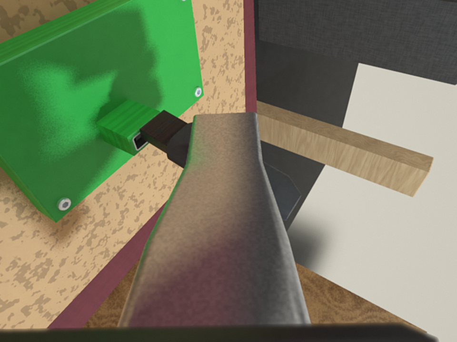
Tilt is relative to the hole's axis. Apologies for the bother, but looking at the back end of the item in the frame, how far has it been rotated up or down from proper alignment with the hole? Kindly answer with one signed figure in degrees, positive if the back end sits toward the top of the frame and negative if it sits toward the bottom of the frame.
-7°
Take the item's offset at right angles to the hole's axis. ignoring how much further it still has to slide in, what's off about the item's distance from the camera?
it's too close
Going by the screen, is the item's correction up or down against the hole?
The correction is down on the screen.
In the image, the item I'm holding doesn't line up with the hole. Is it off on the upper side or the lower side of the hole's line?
upper
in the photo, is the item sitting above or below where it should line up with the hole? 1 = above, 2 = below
1
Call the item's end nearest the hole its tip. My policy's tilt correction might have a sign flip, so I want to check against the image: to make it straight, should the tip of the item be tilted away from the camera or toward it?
The tip should be tilted away from the camera.
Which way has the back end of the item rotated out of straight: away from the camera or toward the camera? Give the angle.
Away from the camera, 8°
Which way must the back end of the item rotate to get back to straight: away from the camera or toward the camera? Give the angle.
Toward the camera, 8°
